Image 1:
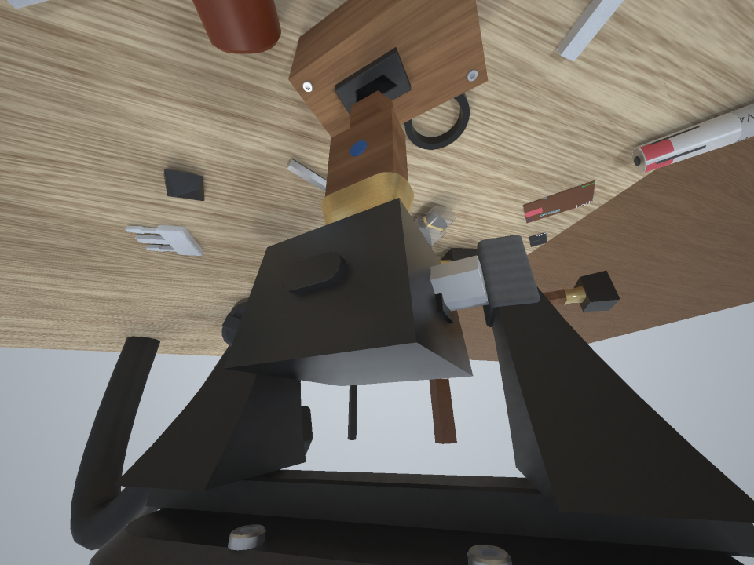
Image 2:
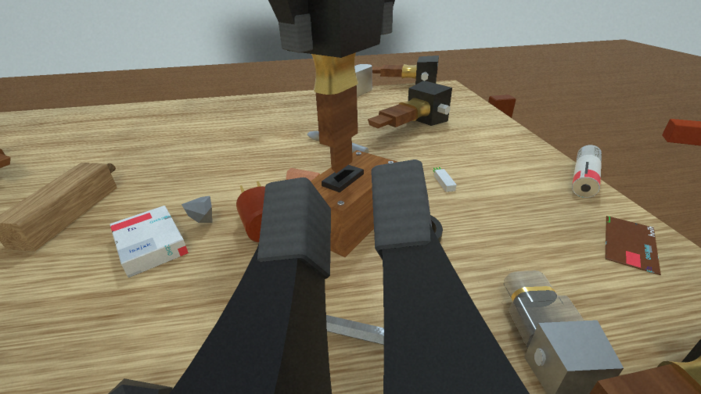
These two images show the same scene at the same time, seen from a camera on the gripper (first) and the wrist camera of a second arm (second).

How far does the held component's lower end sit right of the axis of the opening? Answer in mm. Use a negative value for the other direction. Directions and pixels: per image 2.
-1.2
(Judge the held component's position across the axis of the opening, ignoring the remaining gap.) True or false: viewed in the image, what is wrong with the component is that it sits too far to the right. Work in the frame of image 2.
False
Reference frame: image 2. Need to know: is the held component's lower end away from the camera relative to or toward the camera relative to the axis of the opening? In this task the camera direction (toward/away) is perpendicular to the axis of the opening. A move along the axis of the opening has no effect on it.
Toward
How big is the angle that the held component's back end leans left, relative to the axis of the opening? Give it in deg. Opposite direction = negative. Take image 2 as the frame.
0
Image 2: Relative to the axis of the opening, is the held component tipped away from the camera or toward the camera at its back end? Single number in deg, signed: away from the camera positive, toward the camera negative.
0
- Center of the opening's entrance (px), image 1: (372, 90)
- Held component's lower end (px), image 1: (368, 104)
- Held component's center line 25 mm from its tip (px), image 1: (367, 145)
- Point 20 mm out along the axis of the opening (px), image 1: (373, 120)
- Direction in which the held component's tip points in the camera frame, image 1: [-0.01, -0.88, 0.47]
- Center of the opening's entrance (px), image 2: (342, 174)
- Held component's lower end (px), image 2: (340, 166)
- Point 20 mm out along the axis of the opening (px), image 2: (341, 147)
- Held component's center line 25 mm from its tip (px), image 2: (338, 130)
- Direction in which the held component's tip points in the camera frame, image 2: [0.03, 0.83, 0.56]
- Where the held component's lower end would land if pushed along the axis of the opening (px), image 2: (341, 176)
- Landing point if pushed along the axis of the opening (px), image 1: (368, 94)
